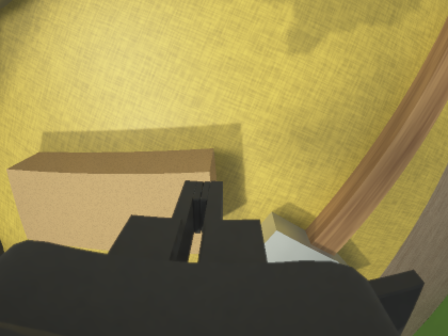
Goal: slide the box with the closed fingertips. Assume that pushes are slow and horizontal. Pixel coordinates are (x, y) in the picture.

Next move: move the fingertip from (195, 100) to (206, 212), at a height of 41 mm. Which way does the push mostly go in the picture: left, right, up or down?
down

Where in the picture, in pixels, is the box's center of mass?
(112, 199)

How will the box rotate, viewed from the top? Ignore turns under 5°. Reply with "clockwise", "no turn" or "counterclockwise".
clockwise
